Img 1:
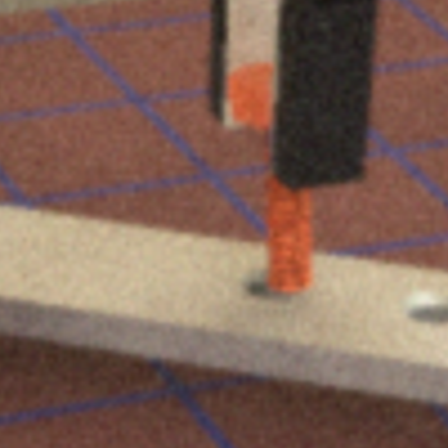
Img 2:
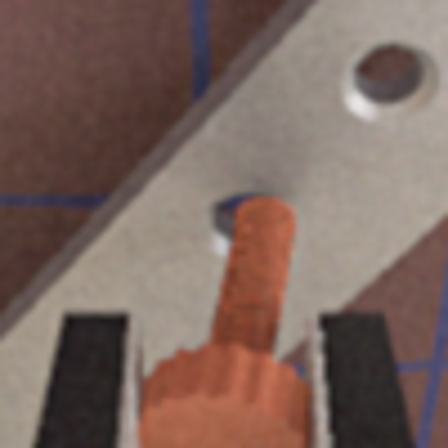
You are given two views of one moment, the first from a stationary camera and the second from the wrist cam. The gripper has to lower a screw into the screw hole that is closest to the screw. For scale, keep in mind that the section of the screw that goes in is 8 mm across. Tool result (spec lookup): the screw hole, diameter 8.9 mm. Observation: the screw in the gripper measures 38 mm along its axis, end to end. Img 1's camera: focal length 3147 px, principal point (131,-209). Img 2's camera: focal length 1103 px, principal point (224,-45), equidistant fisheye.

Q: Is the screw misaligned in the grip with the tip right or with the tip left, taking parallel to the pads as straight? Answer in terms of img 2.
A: right
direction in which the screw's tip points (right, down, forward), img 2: [0.16, -0.47, 0.87]
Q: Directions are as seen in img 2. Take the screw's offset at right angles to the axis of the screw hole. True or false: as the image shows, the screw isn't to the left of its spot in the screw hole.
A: True
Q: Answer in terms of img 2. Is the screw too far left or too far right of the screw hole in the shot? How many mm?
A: Right, 2.9 mm
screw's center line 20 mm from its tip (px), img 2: (244,329)
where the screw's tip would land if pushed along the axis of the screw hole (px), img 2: (267,213)
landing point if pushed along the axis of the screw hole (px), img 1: (290,288)
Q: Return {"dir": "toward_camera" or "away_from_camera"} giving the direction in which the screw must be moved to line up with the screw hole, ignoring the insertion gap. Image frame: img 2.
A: {"dir": "away_from_camera"}
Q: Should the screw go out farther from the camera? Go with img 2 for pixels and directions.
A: Yes
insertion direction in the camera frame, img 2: [0.00, -0.47, 0.88]
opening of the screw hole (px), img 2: (245,227)
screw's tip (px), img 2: (267,217)
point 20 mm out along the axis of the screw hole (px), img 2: (247,338)
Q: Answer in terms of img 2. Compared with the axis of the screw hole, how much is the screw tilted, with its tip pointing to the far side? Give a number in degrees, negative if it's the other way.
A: -0.2
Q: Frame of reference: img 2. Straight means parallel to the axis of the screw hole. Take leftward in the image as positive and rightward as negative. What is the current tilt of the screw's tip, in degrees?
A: -9.2°
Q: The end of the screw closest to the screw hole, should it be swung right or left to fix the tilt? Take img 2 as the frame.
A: It should be swung left.
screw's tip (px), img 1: (290,284)
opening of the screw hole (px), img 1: (271,283)
